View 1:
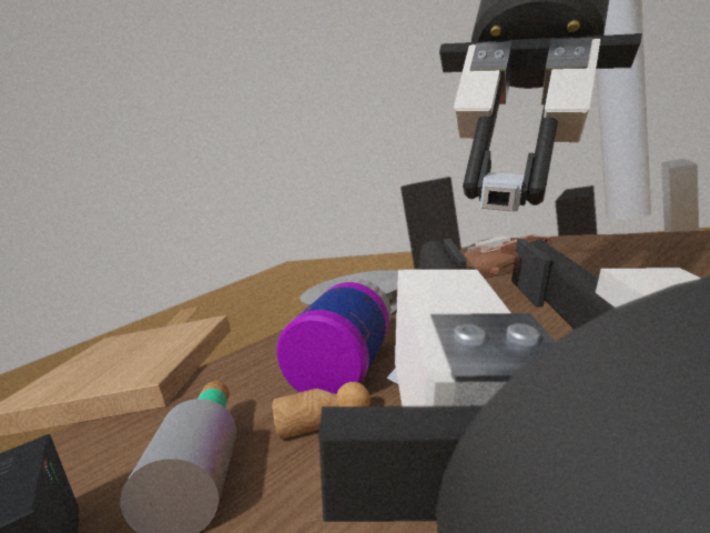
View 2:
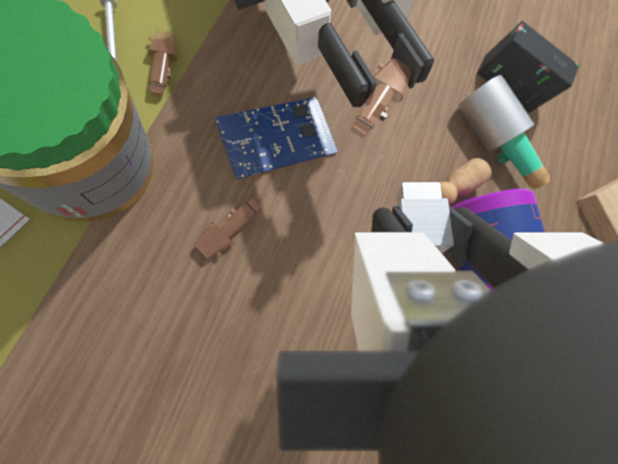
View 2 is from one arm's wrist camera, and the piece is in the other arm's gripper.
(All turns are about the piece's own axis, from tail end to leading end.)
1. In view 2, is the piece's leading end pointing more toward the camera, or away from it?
Toward
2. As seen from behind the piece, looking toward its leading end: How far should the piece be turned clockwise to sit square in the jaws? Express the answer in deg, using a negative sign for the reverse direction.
+9.8
